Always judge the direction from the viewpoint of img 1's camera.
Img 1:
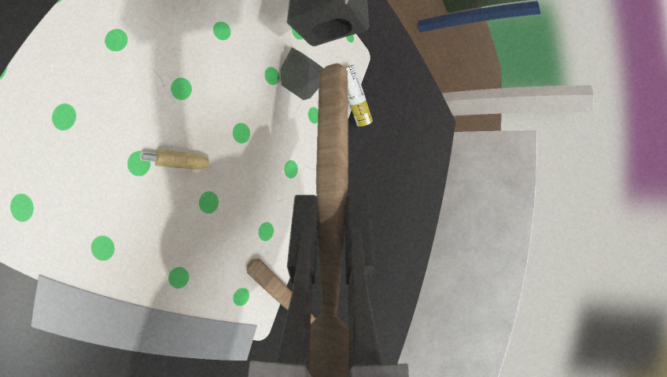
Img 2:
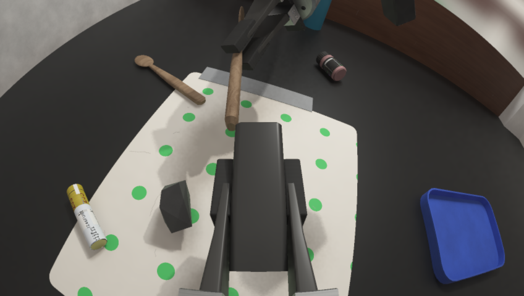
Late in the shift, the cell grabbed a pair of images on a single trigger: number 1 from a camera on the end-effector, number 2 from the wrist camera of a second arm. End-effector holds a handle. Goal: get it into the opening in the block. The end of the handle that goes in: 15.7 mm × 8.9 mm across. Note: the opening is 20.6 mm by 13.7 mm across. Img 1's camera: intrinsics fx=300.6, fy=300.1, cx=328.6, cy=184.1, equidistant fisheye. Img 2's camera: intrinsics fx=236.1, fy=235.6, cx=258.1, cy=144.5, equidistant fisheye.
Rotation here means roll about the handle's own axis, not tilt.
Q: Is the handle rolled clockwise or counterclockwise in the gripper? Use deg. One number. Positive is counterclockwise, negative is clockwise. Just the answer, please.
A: 28

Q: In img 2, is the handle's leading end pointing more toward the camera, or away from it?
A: Toward
